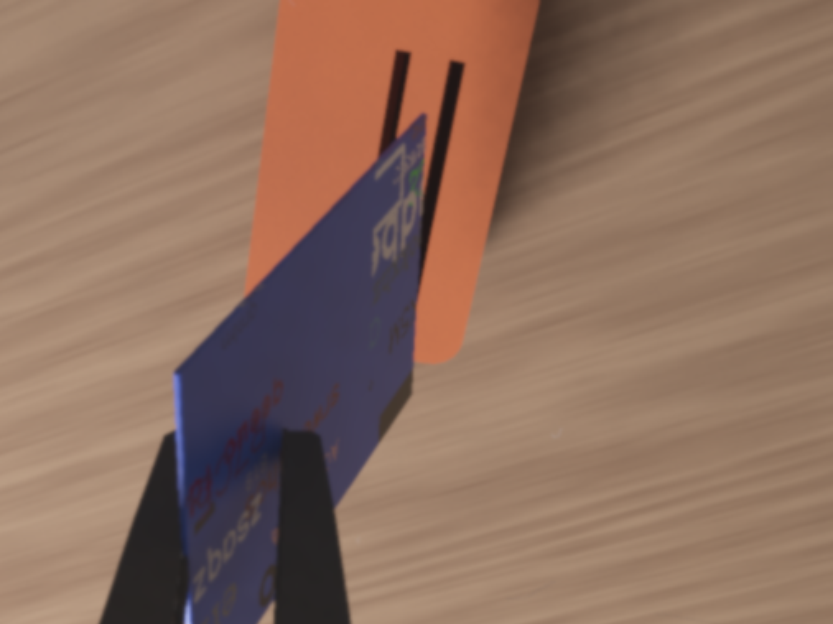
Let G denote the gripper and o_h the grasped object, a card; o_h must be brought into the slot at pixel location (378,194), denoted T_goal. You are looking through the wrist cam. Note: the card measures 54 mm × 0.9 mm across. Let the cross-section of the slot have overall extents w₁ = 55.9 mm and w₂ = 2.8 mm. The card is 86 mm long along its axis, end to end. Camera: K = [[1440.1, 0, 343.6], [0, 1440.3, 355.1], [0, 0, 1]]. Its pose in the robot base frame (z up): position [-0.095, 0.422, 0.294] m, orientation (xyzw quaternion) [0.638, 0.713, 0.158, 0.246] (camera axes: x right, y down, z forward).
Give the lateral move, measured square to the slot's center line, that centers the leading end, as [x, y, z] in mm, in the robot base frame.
[-1.6, -9.3, 0.0]

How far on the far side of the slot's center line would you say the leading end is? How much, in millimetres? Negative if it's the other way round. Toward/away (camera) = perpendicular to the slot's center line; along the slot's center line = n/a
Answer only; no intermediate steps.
0.3
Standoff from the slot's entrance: 19.7 mm
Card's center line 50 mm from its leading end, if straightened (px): (379, 431)
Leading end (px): (417, 261)

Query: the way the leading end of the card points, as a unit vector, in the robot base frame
[0.02, 0.23, -0.97]
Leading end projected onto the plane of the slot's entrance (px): (428, 208)

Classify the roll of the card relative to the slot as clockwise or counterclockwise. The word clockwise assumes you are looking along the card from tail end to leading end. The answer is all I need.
Counterclockwise

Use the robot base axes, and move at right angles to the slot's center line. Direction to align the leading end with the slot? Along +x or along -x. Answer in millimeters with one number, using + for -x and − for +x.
1.6
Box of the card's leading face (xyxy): [408, 120, 427, 387]

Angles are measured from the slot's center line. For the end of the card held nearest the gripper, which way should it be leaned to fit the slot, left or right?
right

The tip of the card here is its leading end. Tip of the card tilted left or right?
Right

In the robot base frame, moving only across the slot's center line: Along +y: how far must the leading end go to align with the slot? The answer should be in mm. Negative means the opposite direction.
-9.3
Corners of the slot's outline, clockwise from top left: (395, 49), (411, 52), (363, 323), (349, 320)
